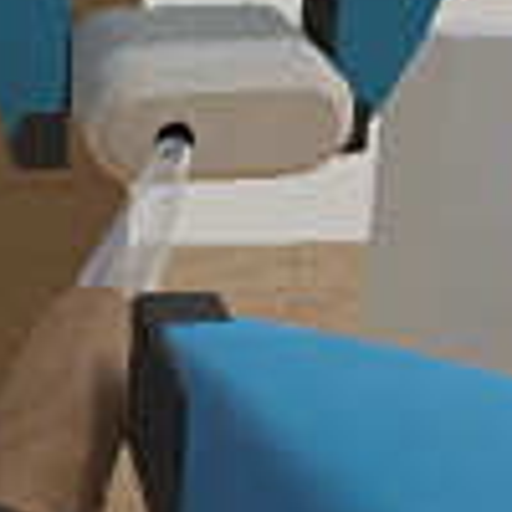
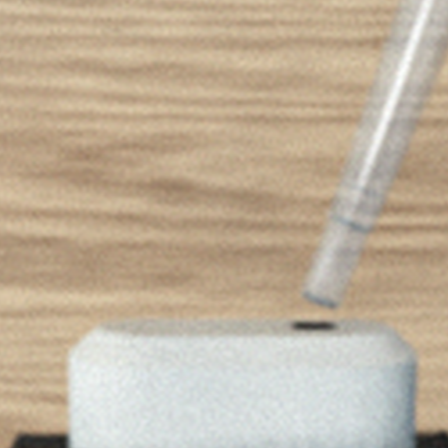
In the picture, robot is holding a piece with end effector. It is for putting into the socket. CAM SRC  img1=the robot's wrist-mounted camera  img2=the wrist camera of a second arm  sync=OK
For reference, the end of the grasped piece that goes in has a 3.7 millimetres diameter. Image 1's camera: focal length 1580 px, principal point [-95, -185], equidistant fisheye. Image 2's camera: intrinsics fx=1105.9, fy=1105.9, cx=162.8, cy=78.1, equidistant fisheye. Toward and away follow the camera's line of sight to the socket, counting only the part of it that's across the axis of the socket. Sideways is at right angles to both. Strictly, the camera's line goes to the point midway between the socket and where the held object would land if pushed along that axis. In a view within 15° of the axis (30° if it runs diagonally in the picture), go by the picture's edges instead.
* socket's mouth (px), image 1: [174, 139]
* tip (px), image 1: [173, 155]
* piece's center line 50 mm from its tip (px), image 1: [90, 352]
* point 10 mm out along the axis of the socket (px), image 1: [197, 179]
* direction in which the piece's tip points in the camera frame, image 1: [0.28, -0.08, 0.96]
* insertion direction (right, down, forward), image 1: [-0.06, -0.20, 0.98]
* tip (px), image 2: [319, 300]
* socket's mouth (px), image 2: [313, 326]
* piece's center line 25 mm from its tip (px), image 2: [425, 22]
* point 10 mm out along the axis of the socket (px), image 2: [315, 207]
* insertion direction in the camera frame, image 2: [-0.01, 1.00, -0.06]
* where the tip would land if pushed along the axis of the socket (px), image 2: [318, 324]
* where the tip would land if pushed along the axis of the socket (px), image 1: [168, 147]
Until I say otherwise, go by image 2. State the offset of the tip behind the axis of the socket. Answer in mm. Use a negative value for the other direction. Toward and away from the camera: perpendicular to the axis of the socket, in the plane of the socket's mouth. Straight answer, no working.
+0.9
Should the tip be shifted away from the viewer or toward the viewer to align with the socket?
toward
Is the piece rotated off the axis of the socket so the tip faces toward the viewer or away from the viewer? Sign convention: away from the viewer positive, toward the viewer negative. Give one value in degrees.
+3.9
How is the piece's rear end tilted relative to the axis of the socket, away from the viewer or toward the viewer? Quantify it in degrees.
toward, 3.9 degrees
